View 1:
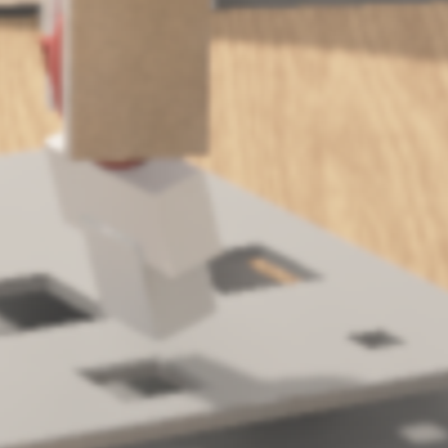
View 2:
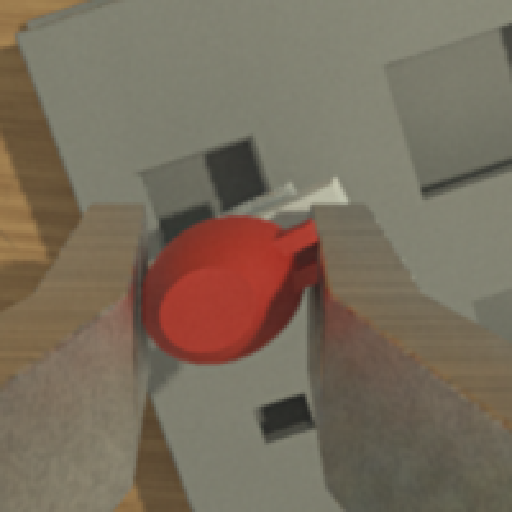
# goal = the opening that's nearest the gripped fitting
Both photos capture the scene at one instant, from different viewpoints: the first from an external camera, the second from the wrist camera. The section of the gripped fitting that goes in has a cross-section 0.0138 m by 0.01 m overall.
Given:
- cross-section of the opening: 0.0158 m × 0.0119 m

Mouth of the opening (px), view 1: (143, 378)
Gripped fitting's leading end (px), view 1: (160, 314)
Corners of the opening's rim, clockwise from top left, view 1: (78, 370), (158, 357), (208, 386), (127, 400)
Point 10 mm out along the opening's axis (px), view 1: (140, 307)
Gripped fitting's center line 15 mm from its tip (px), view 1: (137, 217)
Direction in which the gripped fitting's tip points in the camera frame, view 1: [0.19, 0.89, 0.42]
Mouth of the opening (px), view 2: (208, 197)
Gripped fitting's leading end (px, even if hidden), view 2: (260, 237)
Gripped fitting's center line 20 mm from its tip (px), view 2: (242, 262)
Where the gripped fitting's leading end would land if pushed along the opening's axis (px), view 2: (256, 220)
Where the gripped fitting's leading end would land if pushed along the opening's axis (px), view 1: (161, 362)
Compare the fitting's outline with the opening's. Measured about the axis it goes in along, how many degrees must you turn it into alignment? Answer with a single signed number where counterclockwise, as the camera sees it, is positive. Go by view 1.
-8 degrees
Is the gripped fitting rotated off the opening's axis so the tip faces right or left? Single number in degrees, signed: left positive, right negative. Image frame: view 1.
-10
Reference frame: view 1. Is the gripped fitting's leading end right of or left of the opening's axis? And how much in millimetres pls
2.6 mm right
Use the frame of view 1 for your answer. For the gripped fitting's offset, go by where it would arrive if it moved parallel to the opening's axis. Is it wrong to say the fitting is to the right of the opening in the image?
No
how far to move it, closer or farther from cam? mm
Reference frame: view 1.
closer, 7.1 mm
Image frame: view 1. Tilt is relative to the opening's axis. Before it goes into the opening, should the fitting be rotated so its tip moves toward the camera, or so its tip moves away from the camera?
It should be rotated so its tip moves toward the camera.
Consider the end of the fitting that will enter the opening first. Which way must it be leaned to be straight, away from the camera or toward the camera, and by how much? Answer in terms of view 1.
Toward the camera, 12°
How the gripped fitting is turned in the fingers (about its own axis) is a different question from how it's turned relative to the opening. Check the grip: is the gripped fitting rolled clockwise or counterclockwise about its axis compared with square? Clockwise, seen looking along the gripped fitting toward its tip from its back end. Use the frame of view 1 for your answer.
Counterclockwise
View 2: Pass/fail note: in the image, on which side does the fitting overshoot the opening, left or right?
Right
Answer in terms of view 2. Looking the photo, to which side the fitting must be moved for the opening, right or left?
Left
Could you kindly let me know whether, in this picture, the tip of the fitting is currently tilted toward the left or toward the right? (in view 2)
The tip is tilted toward the right.
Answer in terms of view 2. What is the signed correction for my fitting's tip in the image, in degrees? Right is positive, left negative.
-9°
